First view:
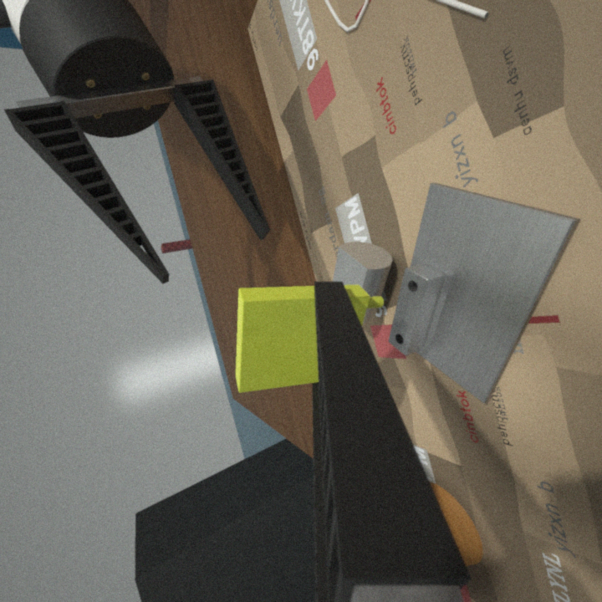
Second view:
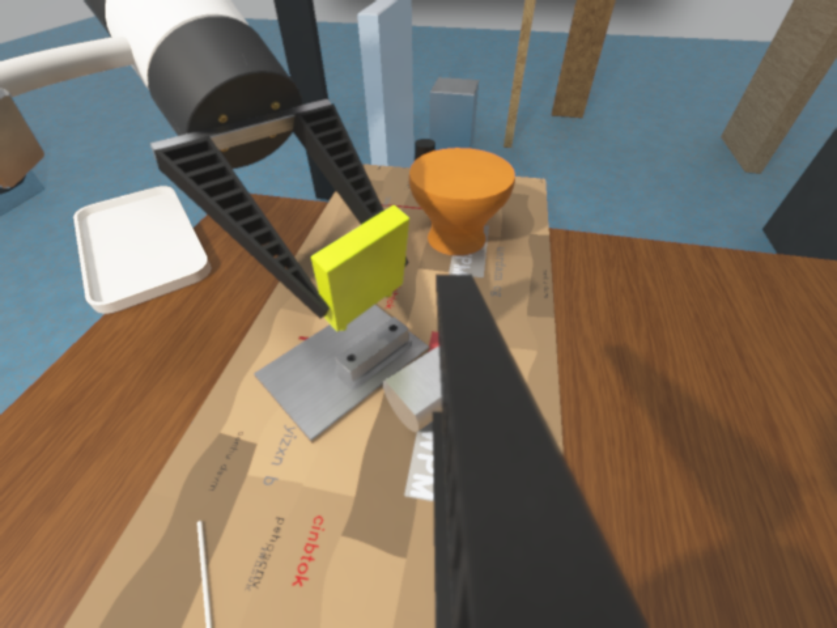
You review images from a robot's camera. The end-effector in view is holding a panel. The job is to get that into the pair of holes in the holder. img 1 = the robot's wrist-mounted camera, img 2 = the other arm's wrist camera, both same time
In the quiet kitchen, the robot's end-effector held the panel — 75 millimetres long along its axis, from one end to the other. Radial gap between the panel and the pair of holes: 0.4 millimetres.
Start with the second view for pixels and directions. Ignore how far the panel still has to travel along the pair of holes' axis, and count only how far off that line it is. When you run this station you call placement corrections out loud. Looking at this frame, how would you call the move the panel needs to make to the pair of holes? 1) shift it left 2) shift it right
2
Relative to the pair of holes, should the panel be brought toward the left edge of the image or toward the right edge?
It should be brought toward the right edge.
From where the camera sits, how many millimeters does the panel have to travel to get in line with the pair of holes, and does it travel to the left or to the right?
1.9 mm, to the right
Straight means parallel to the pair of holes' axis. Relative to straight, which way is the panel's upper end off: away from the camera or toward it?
Its upper end is off toward the camera.
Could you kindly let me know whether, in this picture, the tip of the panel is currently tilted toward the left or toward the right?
The tip is tilted toward the left.
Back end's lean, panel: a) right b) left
a
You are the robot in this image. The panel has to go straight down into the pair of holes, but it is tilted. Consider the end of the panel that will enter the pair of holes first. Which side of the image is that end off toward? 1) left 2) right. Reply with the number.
1
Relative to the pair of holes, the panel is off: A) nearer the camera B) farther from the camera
B
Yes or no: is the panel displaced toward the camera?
No
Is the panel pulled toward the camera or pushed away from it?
pushed
